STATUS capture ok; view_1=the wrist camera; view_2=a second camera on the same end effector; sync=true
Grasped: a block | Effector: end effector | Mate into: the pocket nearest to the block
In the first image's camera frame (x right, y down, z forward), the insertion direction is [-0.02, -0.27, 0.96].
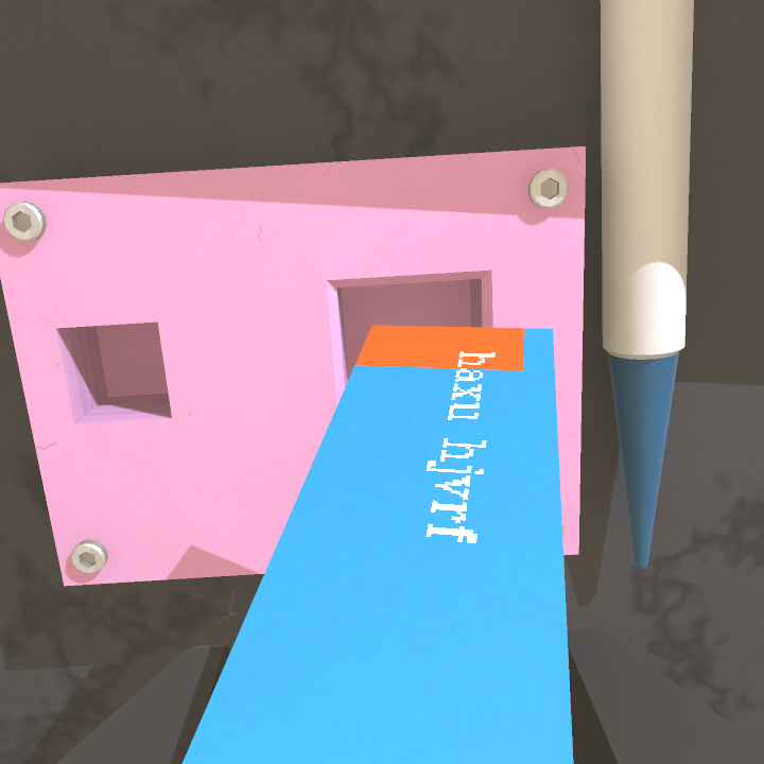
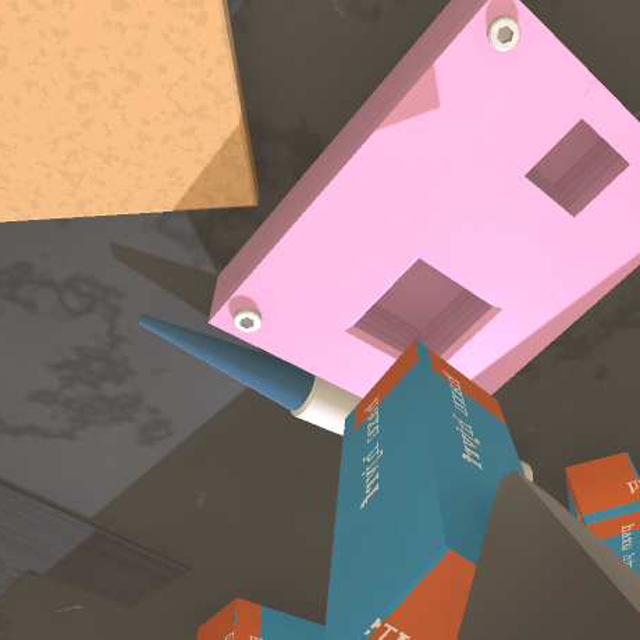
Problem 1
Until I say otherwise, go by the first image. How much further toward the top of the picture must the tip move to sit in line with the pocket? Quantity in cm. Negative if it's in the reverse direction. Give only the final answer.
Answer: 0.0

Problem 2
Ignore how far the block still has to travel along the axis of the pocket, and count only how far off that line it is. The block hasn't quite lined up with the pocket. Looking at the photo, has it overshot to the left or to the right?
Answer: It has overshot to the right.

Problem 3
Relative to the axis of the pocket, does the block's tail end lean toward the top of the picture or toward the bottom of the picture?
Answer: Down

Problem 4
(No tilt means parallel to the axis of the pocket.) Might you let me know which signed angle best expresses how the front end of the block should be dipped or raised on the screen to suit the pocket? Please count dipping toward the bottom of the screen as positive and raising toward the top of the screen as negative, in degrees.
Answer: +15.5°

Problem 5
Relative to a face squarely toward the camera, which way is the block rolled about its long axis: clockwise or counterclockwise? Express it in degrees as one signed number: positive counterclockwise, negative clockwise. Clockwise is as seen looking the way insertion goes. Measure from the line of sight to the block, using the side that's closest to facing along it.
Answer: 8.3

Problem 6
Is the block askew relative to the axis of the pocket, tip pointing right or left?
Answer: Right

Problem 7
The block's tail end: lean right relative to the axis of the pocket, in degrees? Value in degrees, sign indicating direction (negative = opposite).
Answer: -11.3

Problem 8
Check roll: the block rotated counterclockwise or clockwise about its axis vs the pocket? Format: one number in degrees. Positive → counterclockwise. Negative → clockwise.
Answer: -0.8

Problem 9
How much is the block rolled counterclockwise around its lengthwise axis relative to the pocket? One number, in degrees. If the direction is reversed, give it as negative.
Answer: -0.8
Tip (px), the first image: (461, 402)
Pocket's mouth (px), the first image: (413, 355)
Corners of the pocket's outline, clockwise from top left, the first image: (336, 289), (482, 279), (485, 418), (347, 427)
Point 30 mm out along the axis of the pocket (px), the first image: (428, 418)
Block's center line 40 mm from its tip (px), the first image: (414, 692)
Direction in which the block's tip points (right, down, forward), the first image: [0.18, -0.51, 0.84]
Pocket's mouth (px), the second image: (424, 319)
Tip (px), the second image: (422, 409)
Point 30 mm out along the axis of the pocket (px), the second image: (445, 424)
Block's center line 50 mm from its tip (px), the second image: (448, 606)
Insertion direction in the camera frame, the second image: [-0.18, -0.56, 0.80]
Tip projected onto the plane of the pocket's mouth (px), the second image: (409, 331)
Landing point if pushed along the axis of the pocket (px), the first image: (442, 357)

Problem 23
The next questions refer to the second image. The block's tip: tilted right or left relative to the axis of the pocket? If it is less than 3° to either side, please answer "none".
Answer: none

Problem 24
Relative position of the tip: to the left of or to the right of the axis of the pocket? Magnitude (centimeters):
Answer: Left, 0.4 cm

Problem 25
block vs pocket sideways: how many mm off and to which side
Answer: 4 mm, left
